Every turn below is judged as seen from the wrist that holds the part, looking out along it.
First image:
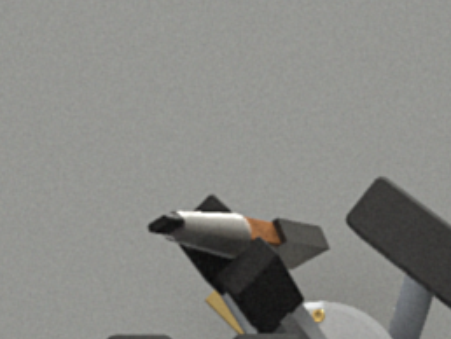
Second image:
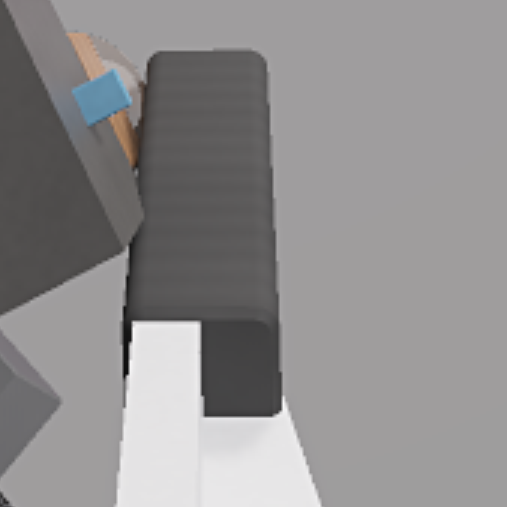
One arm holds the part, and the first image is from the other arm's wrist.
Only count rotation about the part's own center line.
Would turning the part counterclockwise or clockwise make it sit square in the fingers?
Clockwise
